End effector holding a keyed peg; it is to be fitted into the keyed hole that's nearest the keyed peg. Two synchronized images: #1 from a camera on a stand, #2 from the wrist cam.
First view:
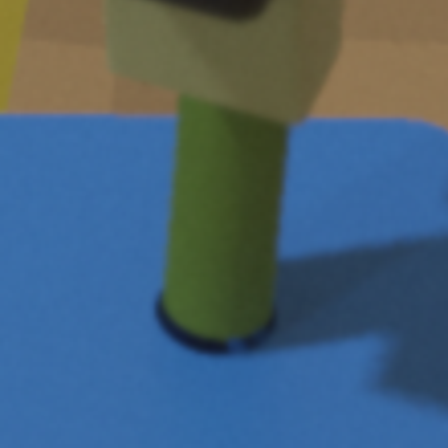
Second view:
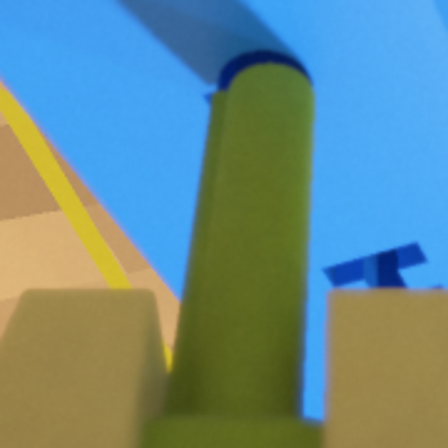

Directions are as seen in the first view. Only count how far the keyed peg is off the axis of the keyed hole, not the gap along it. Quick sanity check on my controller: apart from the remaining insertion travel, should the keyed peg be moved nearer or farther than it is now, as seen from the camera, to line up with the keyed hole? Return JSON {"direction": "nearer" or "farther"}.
{"direction": "farther"}
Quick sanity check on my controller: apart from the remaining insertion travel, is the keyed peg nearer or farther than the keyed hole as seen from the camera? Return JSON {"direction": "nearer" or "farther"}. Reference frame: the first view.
{"direction": "nearer"}
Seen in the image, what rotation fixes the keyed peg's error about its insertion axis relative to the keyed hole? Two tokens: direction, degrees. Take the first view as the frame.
anticlockwise 23
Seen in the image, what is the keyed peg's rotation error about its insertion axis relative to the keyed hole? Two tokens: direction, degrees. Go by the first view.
clockwise 23
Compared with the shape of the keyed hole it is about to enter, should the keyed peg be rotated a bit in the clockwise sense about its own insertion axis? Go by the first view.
No
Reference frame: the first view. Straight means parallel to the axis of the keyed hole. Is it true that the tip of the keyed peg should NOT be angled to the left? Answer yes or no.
yes
